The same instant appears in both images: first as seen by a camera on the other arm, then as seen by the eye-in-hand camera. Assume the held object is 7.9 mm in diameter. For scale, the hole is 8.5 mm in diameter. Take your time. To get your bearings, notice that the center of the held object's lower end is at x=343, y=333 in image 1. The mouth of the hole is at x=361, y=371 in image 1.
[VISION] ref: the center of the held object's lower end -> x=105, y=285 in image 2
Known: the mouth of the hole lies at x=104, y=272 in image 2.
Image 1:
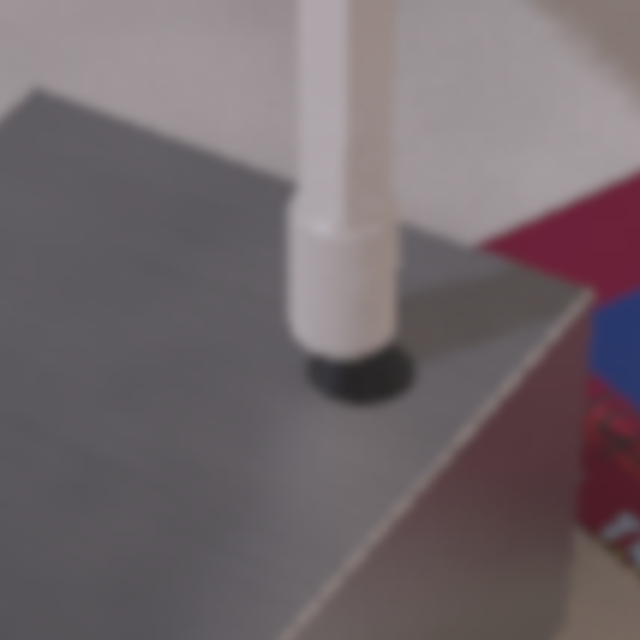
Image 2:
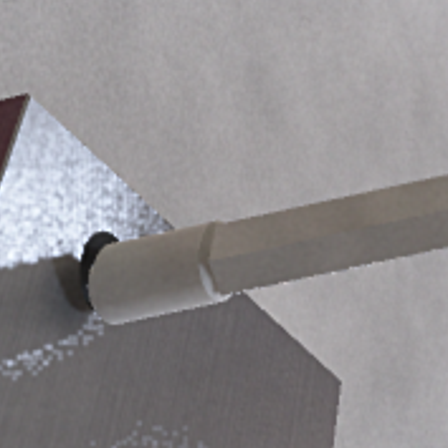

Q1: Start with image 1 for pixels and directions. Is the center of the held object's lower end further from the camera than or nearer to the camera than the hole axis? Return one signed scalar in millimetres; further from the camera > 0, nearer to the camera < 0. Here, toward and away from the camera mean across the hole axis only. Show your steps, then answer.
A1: Image 1: leading end at x=343, y=333, hole at x=361, y=371
Image 2: leading end at x=105, y=285, hole at x=104, y=272
Let g be the gap along the axis, d the offset away from image 1's camera, and s the offset to the right in image 1
s ≈ -1.5 mm
In image 1 it looks 2.8 mm out along the axis: 0.78 g + 0.63 d = 2.8
In image 2 it looks 0.0 mm out along the axis: 0.84 g - 0.54 d + 0.05 s = 0.0
Solving: g = 1.6 mm, d = 2.4 mm
Answer: 2.4
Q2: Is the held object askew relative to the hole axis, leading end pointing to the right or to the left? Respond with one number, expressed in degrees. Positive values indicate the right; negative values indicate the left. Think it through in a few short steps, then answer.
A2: Leading end at x=343, y=333
20 mm back along its center line: x=345, y=123
If it were straight, that would be at x=350, y=122
The difference has a component of 5.4 px to the left
At about 13.54 px/mm, that's 5.4 / 13.54 = 0.4 mm
Its tail end leans asin(0.4 / 20) = 1° that way, so its leading end points to the right
Answer: 1
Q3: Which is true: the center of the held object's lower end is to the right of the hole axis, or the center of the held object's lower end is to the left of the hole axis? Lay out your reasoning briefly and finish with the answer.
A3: Leading end at x=343, y=333, hole at x=361, y=371
Gap along the axis ≈ 1.6 mm
Pushed straight in, it lands at x=342, y=350
Its miss has a component of 19.5 px to the left
Scale that way ≈ 13.03 px/mm
Offset = 19.5 / 13.03 = 1.5 mm
Answer: left
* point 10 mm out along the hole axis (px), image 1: x=365, y=267
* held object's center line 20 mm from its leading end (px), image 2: x=290, y=245
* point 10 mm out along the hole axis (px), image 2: x=193, y=251
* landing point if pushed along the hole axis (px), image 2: x=90, y=288
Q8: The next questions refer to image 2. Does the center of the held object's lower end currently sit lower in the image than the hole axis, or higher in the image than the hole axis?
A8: lower
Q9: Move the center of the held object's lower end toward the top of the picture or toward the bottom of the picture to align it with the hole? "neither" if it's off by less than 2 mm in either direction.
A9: neither
